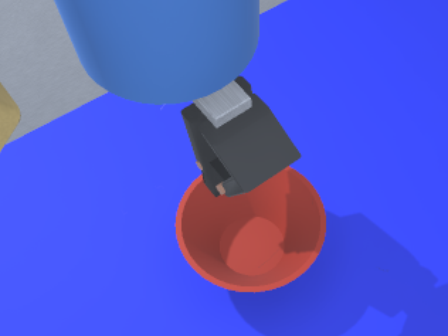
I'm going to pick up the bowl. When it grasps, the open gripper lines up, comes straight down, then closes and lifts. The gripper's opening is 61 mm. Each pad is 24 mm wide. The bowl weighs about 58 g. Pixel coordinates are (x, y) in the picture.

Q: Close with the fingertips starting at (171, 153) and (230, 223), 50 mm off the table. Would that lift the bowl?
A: No
